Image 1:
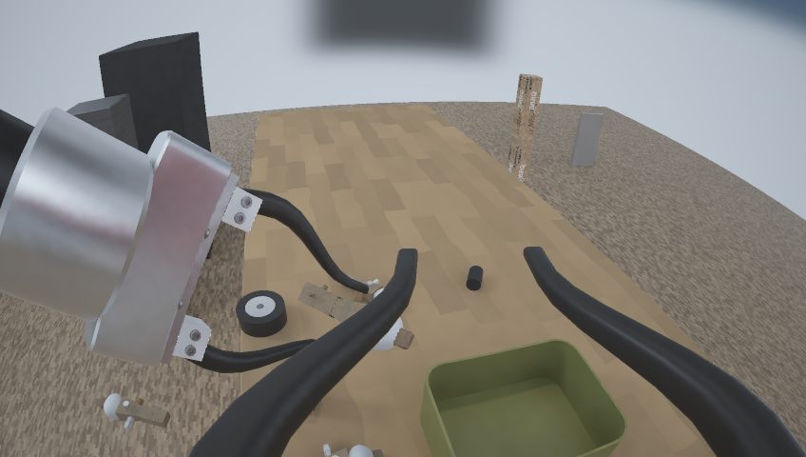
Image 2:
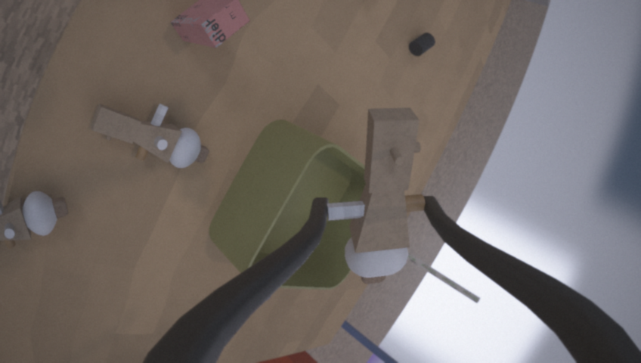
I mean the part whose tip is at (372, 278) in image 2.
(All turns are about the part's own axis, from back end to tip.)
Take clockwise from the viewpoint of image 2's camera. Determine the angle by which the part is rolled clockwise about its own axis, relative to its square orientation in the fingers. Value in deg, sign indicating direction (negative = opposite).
-8
